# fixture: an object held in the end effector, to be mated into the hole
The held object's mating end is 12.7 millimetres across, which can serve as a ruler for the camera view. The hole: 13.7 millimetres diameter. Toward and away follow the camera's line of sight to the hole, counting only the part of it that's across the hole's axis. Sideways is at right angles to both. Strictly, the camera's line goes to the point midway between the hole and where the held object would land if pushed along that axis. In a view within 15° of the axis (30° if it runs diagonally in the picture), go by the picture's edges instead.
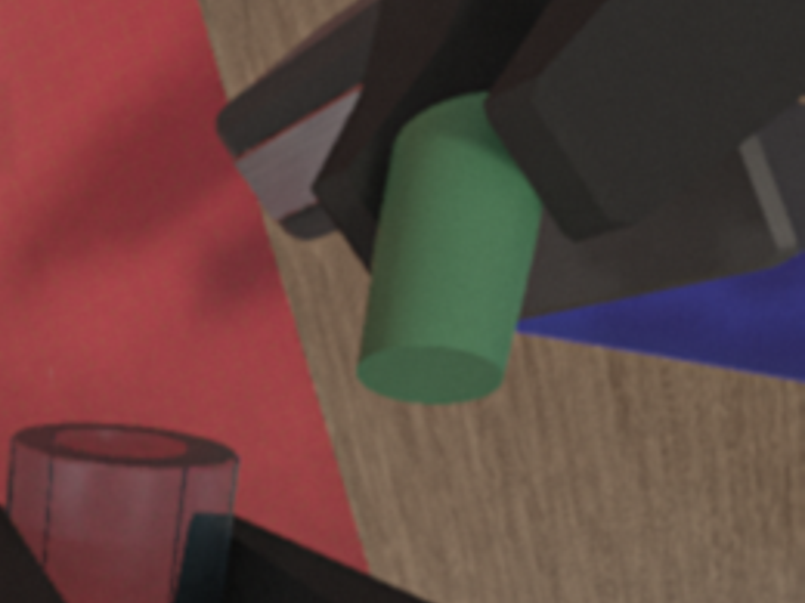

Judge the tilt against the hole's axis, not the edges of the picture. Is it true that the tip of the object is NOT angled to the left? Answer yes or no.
no
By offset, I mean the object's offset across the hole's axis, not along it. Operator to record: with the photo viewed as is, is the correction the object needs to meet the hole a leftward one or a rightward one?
Leftward
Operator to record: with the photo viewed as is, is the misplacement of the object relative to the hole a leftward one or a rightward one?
Rightward
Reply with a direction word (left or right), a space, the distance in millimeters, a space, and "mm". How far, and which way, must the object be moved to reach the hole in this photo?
left 26.1 mm
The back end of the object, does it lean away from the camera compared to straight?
Yes
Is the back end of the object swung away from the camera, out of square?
Yes
